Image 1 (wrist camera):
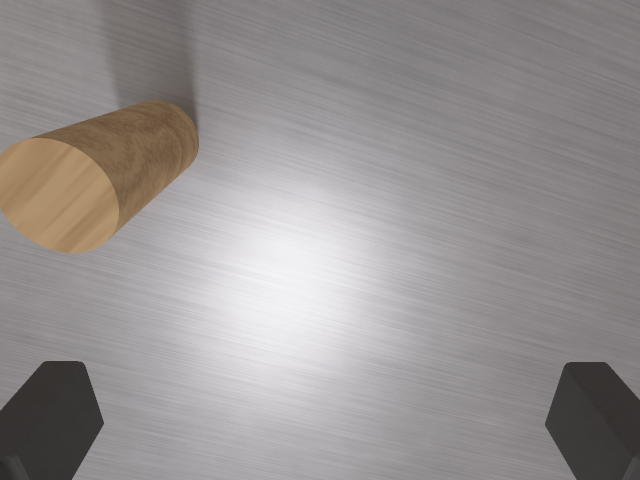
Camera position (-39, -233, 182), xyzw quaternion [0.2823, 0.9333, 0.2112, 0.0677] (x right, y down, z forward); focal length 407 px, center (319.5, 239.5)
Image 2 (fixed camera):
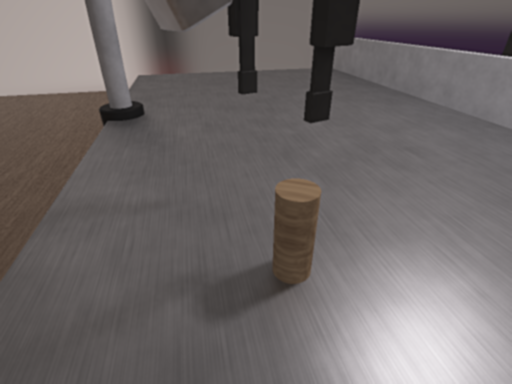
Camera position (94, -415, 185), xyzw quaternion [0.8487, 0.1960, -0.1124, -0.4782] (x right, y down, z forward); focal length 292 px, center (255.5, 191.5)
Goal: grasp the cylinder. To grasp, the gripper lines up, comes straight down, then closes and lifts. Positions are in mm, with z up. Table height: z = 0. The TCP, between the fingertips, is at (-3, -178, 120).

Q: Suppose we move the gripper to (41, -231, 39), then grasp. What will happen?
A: It's held firmly, and lifts cleanly.
